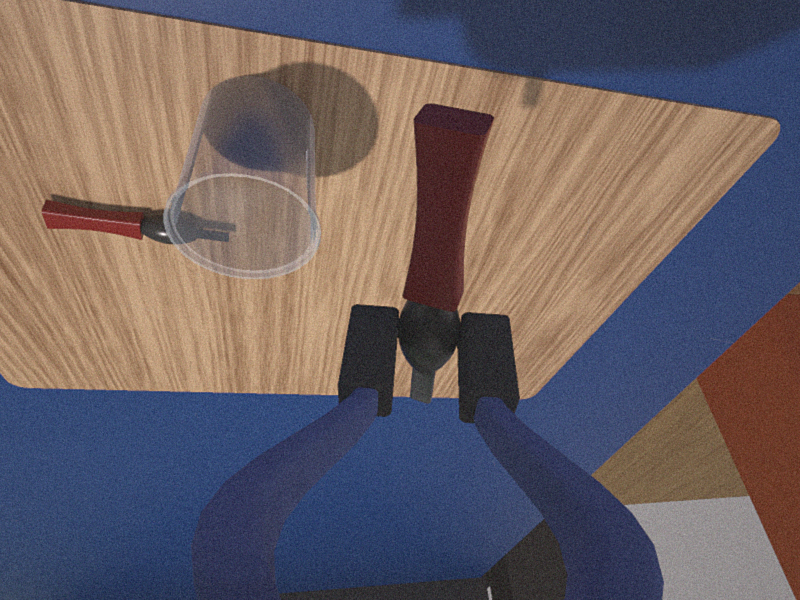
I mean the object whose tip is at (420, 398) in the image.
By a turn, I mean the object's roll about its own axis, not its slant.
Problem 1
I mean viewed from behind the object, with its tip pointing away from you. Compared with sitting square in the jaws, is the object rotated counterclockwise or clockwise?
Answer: Clockwise
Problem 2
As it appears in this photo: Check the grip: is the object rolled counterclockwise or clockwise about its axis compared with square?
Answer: Clockwise
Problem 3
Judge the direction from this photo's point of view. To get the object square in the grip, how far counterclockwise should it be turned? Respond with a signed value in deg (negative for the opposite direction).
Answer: 16.1
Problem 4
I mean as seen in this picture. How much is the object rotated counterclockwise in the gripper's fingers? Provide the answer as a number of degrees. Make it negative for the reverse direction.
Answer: -16.1
